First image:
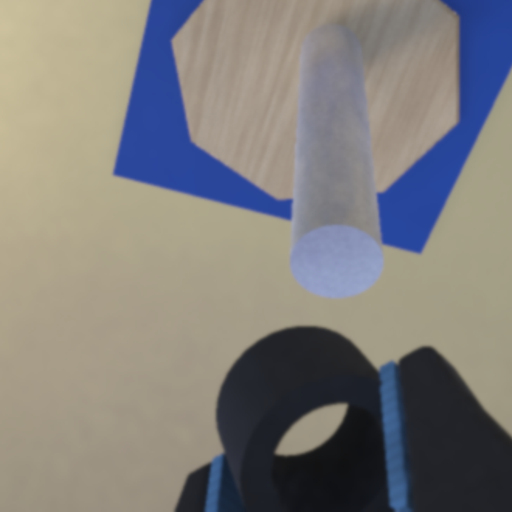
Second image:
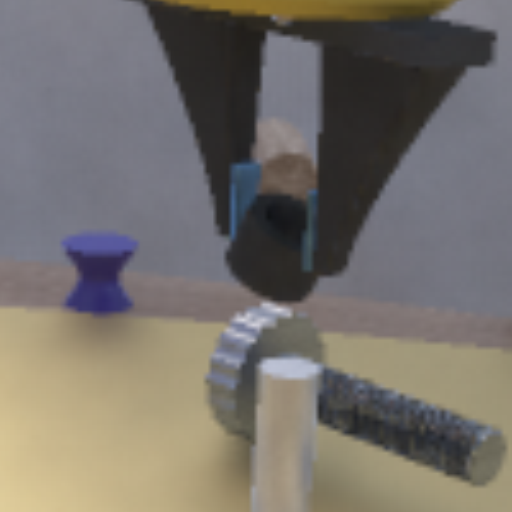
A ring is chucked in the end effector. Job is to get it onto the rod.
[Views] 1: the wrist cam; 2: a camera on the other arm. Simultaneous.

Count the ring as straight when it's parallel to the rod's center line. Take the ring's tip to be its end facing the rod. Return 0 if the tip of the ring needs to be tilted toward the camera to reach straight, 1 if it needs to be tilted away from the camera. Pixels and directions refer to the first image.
0

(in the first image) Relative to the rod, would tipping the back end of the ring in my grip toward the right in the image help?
No

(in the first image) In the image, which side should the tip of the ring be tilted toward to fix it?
Right

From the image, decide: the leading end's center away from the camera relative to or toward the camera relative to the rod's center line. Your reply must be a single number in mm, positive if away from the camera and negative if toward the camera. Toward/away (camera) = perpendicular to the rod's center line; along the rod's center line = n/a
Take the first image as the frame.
5.4

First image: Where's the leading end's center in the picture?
(296, 403)

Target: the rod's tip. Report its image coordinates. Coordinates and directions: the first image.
(336, 262)

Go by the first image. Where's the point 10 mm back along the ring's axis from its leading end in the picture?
(324, 449)

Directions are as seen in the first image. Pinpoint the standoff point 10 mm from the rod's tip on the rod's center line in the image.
(337, 317)

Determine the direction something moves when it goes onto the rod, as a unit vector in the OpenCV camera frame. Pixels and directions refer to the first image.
[0.02, -0.51, 0.86]

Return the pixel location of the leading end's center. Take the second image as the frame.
(268, 272)

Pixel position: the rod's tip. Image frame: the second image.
(290, 367)

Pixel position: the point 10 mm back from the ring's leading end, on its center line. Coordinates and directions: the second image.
(289, 234)

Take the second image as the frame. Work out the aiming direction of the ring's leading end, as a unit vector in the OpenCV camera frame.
[-0.37, 0.61, 0.70]

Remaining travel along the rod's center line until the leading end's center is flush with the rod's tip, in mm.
18.1 mm

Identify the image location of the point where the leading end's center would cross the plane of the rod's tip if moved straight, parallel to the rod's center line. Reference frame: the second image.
(263, 358)

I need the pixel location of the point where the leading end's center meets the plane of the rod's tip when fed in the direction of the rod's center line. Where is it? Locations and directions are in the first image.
(300, 293)

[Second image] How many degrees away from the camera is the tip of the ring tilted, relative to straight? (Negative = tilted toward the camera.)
19°

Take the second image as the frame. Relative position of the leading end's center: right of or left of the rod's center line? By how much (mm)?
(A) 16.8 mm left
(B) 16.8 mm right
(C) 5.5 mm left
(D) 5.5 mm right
C

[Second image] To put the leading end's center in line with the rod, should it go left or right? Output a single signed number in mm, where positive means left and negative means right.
-5.5
